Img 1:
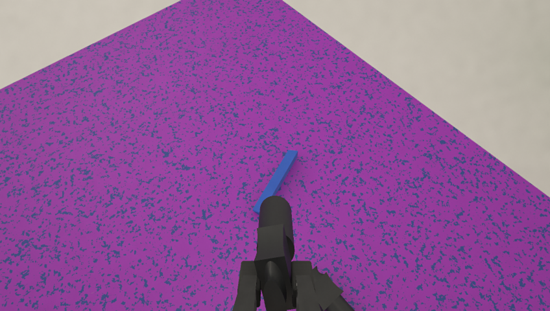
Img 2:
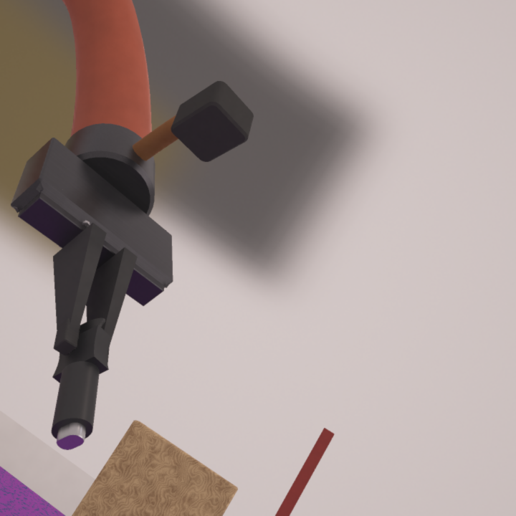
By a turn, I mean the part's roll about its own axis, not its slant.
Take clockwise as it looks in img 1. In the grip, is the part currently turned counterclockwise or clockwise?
Counterclockwise
